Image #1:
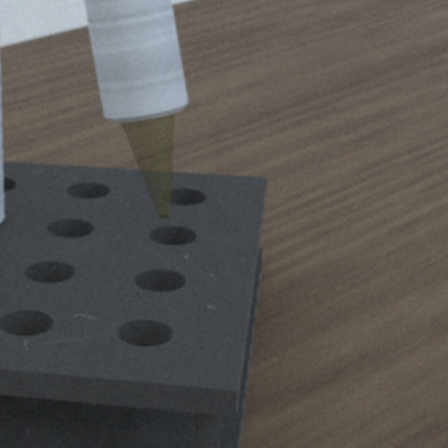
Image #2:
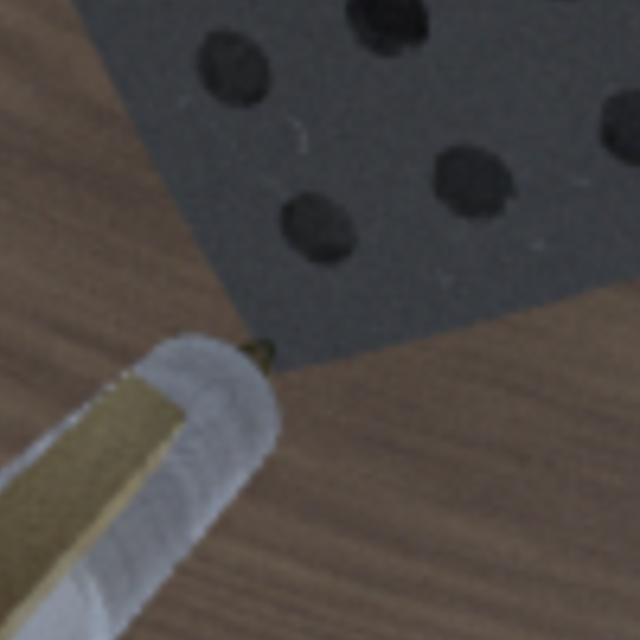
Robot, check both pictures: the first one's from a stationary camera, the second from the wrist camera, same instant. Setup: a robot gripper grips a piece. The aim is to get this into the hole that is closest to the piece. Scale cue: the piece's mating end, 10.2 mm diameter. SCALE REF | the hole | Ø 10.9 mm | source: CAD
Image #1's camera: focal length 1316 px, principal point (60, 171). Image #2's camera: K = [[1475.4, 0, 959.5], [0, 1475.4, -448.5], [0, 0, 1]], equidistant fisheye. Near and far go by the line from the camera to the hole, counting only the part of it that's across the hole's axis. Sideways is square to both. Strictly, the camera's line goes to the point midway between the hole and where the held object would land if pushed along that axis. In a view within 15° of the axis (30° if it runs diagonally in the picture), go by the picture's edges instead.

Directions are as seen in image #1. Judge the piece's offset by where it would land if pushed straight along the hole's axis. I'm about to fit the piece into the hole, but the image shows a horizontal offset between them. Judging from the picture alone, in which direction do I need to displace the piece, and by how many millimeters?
Left, 3 mm.

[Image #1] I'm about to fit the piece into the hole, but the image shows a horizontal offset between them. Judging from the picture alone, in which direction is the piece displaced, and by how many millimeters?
Right, 3 mm.

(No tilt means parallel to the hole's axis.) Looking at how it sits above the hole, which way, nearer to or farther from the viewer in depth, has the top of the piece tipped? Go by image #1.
Away from the viewer

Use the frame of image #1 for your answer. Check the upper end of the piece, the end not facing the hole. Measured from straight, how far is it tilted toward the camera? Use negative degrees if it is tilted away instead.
-10°

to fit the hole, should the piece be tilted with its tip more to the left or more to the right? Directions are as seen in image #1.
left

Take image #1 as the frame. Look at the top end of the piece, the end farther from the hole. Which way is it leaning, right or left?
Left
